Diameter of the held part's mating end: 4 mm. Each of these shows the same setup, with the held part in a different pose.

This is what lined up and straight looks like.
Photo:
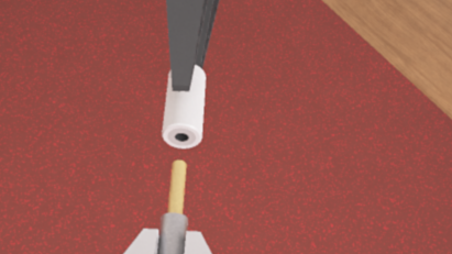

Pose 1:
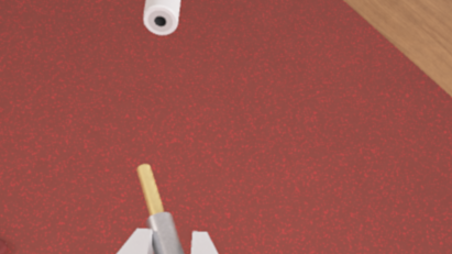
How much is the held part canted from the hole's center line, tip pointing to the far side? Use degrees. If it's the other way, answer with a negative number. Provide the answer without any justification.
6.4
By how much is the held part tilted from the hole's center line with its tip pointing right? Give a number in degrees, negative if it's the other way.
-19.5
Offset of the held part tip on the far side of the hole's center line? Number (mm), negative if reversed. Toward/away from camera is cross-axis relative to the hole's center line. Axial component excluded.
3.9
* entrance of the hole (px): (160, 21)

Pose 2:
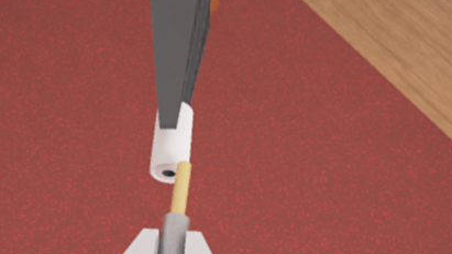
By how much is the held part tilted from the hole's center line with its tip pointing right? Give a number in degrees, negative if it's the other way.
2.9
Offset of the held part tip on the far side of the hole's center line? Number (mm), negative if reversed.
-8.9
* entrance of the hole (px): (168, 173)

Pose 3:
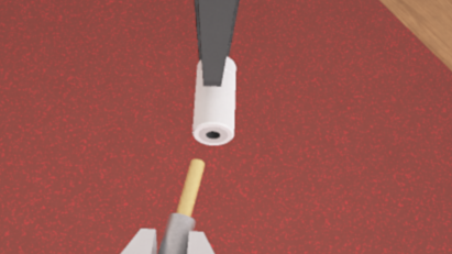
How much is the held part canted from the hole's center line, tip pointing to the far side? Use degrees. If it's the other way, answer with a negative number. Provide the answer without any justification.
0.1
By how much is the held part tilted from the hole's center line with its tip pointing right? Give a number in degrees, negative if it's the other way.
10.6
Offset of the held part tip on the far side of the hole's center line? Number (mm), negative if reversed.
1.1
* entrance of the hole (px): (213, 135)
